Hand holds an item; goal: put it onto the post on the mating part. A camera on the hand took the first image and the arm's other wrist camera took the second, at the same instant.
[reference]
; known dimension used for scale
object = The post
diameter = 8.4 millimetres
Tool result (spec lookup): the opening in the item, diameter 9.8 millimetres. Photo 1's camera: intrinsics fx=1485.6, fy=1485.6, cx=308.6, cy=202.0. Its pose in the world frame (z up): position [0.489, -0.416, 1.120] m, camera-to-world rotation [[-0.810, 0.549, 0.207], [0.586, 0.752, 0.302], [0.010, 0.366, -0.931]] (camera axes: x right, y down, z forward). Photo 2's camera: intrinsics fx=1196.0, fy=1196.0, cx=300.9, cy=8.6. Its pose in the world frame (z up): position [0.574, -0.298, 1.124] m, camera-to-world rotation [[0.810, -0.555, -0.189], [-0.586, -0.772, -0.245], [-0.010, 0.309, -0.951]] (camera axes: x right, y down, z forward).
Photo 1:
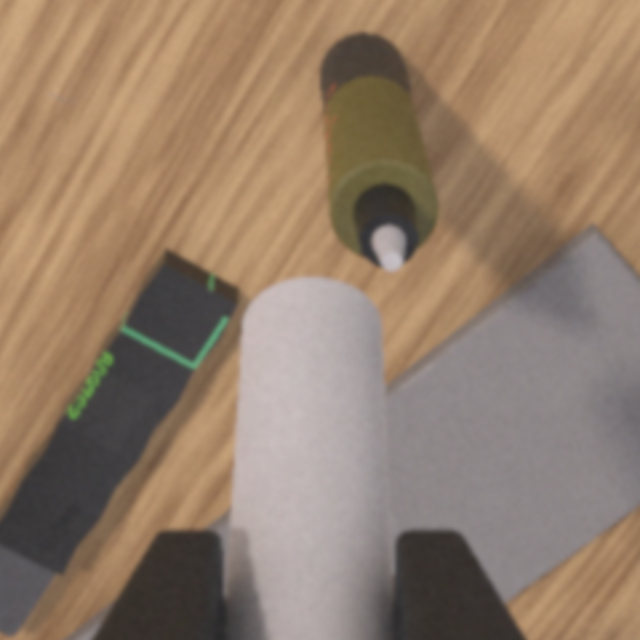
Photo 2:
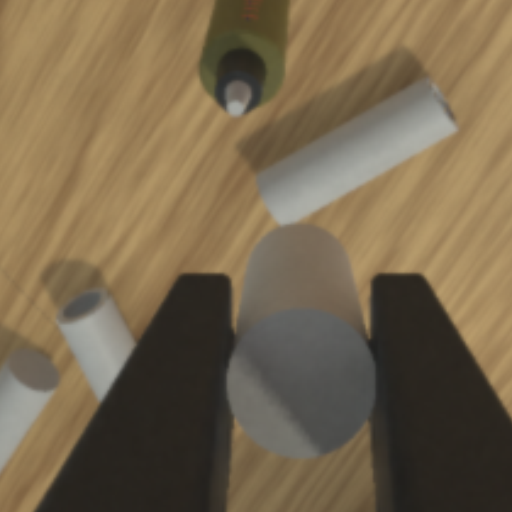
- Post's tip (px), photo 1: (392, 261)
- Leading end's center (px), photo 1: (312, 326)
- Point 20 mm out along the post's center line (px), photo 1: (403, 334)
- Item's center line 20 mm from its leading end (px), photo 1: (310, 485)
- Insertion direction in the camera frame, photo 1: [-0.01, -0.37, 0.93]
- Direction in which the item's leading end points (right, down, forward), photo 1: [0.01, -0.64, 0.77]
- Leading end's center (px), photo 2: (298, 275)
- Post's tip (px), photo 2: (235, 108)
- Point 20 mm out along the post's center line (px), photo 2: (226, 164)
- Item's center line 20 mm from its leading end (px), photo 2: (299, 314)
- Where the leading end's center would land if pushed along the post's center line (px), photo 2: (301, 159)
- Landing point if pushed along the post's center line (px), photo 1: (308, 197)
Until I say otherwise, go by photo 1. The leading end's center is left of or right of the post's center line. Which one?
Left
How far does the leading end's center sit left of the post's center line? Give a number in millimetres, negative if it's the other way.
9
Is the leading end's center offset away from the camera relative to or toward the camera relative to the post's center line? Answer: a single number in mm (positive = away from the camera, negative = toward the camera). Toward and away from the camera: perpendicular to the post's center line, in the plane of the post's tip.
-9
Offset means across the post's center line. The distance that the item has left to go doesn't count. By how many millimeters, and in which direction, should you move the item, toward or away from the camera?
9 mm away from the camera
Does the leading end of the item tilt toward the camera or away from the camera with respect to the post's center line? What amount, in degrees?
18° toward
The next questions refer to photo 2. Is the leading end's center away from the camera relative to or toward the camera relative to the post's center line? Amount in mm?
8 mm away
